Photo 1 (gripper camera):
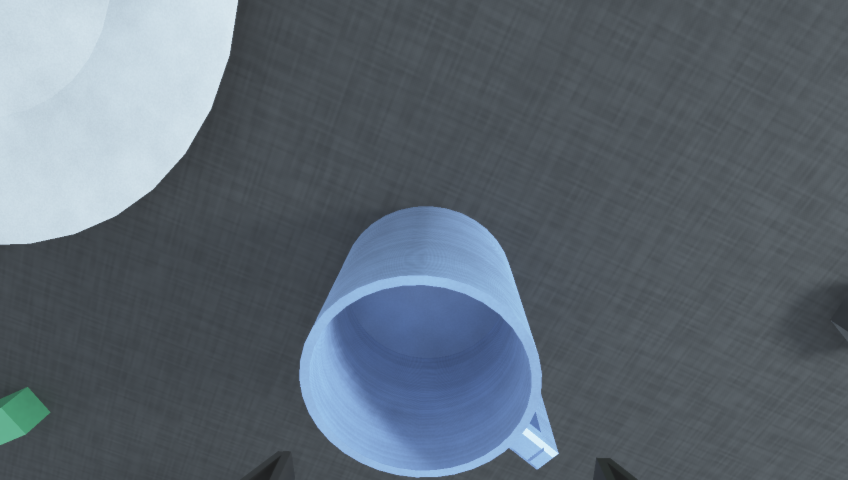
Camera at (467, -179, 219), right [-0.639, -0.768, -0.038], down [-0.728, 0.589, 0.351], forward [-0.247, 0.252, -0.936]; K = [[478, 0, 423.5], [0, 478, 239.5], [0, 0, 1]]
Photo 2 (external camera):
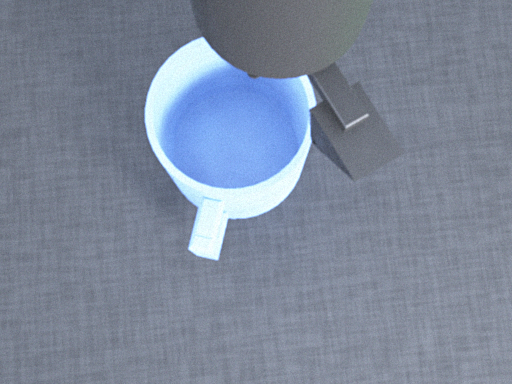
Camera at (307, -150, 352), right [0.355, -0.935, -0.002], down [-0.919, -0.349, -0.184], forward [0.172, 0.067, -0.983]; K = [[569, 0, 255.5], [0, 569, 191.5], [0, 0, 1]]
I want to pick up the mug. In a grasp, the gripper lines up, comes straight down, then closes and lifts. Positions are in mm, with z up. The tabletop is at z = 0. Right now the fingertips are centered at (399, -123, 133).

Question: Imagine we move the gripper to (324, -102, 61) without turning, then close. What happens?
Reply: A finger catches its edge, and pushes it aside.

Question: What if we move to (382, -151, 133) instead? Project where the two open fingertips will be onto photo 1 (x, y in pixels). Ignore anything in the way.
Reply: (429, 449) and (743, 456)

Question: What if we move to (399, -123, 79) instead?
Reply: (339, 339) and (546, 341)

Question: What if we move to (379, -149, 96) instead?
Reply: (433, 366) and (666, 369)

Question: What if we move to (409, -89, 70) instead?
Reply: (260, 356) and (448, 358)

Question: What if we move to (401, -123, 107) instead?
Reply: (314, 387) and (561, 390)
